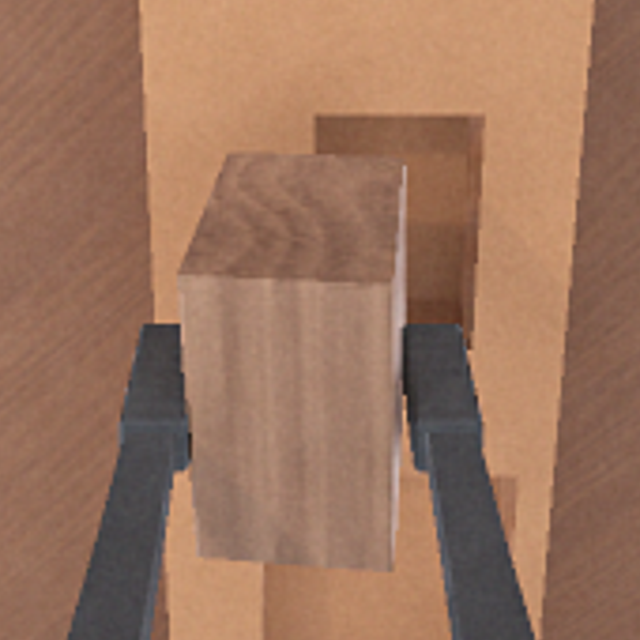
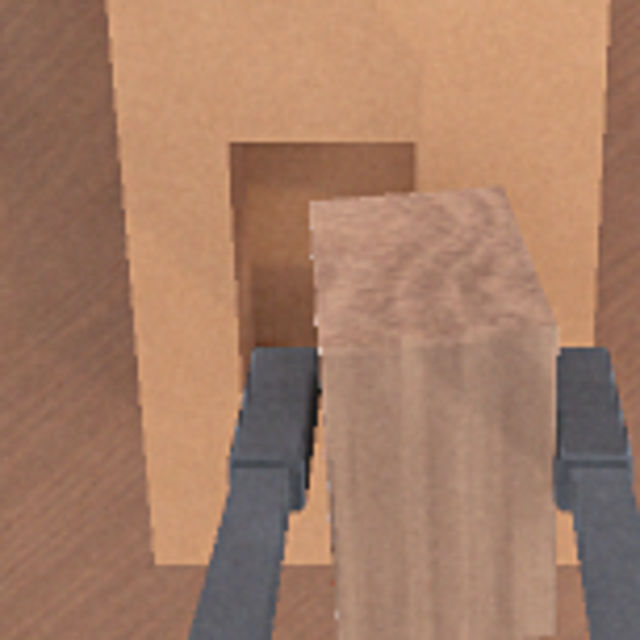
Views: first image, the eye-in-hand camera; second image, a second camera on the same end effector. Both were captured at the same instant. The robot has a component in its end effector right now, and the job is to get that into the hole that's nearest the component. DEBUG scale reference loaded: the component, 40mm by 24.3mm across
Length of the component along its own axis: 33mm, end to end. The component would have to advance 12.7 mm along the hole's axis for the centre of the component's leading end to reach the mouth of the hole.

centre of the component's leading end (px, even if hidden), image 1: (318, 279)
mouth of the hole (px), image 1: (396, 236)
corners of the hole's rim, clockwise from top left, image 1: (314, 114), (485, 114), (472, 350), (313, 350)
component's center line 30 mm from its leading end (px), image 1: (291, 418)
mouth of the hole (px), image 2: (325, 275)
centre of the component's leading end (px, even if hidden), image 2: (411, 329)
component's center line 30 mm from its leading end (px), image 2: (441, 487)
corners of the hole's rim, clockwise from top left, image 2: (227, 141), (416, 141), (417, 399), (241, 399)
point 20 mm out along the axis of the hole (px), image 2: (313, 360)
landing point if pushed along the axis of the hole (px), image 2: (412, 277)
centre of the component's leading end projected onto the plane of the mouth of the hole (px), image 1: (317, 234)

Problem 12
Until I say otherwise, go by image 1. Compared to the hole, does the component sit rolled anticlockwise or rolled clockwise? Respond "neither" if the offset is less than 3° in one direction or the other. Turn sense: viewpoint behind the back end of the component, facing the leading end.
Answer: neither

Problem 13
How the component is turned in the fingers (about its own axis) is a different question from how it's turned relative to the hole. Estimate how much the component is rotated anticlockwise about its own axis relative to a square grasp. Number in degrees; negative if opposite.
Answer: 1

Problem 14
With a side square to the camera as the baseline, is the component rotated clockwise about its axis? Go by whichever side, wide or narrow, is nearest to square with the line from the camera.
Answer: no

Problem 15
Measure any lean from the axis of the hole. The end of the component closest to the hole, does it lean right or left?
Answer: It leans right.

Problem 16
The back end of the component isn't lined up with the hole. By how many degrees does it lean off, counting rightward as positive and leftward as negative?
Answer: -7°

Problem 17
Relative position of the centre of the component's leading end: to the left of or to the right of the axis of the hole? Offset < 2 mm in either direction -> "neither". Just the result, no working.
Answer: left

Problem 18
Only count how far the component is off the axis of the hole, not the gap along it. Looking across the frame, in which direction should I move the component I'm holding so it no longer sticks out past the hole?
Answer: To the right.

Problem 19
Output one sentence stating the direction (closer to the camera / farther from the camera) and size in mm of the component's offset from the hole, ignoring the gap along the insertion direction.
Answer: The component is 1.5 mm closer to the camera.

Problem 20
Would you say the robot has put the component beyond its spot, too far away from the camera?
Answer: No

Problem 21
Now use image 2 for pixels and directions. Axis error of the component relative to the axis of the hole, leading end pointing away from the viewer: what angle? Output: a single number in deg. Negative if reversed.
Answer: 1
